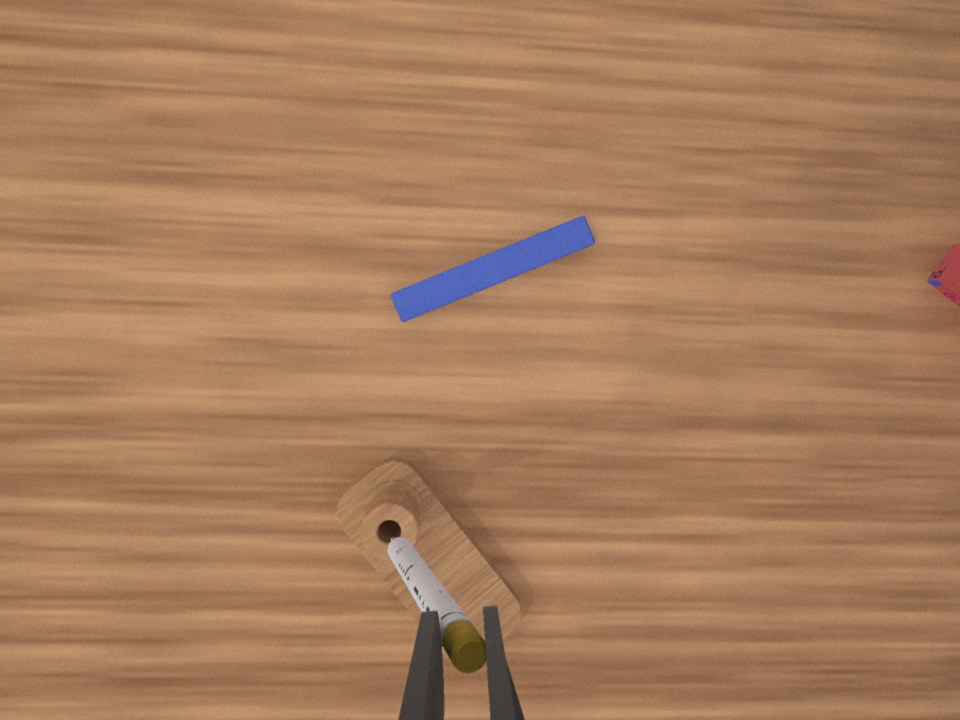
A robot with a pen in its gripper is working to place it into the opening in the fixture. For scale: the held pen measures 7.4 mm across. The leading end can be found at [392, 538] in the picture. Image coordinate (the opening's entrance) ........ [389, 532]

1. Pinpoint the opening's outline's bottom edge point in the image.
[389, 544]
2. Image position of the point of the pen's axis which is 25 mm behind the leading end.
[405, 558]
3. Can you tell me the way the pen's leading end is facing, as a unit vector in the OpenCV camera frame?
[-0.28, 0.01, 0.96]
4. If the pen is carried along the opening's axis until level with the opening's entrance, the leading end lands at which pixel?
[393, 532]
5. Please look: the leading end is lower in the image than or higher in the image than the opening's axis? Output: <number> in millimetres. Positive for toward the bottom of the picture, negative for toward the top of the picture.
0.0
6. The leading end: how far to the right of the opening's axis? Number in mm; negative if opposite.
1.5
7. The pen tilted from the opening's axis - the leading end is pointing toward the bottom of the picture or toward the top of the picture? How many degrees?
1° down
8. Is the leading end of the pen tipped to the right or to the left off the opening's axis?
left
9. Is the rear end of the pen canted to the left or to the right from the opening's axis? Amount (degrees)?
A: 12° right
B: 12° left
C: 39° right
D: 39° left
A
